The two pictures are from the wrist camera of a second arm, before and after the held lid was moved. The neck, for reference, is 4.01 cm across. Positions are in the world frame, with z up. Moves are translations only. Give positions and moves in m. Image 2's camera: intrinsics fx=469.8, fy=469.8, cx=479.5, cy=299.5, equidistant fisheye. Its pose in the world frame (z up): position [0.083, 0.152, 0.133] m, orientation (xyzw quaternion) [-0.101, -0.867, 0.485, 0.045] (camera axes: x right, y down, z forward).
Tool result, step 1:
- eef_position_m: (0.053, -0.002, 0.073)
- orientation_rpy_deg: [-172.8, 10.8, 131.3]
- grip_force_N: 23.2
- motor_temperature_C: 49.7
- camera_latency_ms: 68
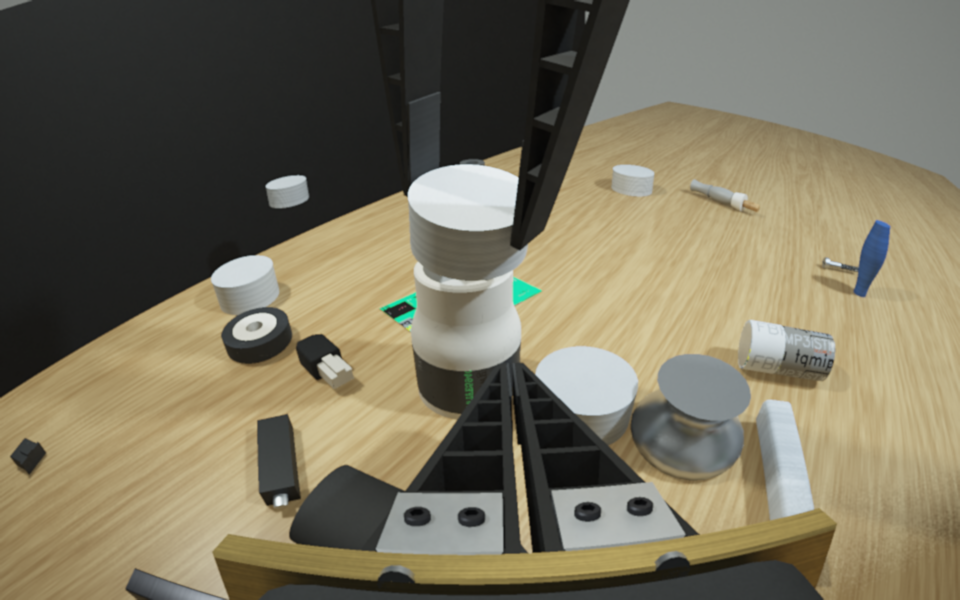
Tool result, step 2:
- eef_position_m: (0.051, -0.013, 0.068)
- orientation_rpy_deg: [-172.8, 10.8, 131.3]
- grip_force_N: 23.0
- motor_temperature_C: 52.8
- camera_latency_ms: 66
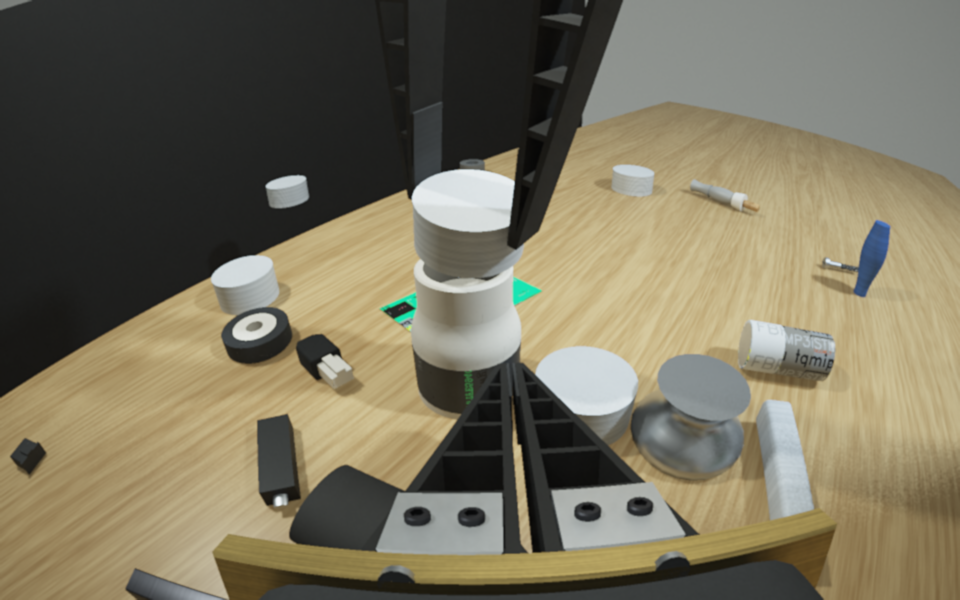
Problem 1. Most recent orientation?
[-172.8, 10.8, 131.3]

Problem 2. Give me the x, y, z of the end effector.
(0.051, -0.013, 0.068)

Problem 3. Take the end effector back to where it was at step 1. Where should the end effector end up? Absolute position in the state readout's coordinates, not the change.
(0.053, -0.002, 0.073)

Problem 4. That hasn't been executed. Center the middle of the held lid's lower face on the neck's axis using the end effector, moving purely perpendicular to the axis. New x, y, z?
(0.054, -0.010, 0.068)
